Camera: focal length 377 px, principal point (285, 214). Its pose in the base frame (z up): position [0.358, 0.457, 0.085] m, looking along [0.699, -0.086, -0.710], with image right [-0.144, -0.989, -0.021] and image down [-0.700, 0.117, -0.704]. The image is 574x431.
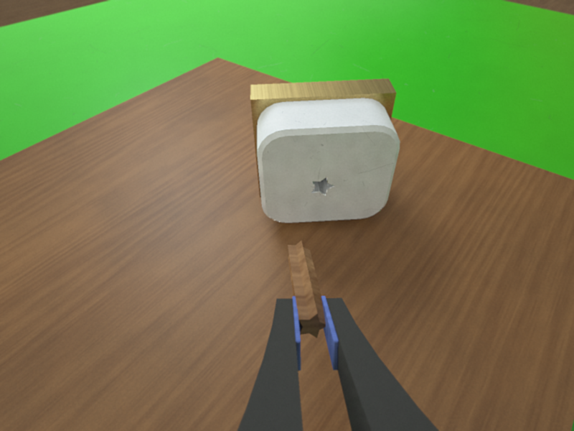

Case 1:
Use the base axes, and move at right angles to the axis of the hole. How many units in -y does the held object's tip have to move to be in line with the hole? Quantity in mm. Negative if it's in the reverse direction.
12.7
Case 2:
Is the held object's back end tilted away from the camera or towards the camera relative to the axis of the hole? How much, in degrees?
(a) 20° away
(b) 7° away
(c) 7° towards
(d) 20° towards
d
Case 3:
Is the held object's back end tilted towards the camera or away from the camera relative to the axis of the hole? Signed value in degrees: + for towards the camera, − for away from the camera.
20
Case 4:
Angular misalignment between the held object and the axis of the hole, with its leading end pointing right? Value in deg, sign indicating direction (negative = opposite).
-4
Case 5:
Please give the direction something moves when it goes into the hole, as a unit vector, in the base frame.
[1.00, -0.09, 0.00]
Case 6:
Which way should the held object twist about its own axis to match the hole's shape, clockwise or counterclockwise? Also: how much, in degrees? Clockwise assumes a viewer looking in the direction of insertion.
counterclockwise, 1°
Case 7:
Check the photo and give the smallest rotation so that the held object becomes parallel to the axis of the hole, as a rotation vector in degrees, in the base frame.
[-2, -20, -1]
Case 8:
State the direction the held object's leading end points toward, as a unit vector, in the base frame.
[0.94, -0.06, -0.35]
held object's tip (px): (297, 250)
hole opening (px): (322, 186)
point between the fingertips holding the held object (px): (308, 307)
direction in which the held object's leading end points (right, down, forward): [-0.07, -0.42, 0.91]
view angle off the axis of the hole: 42°
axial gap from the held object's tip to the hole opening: 32.7 mm
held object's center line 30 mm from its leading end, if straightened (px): (305, 327)
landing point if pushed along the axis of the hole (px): (291, 190)
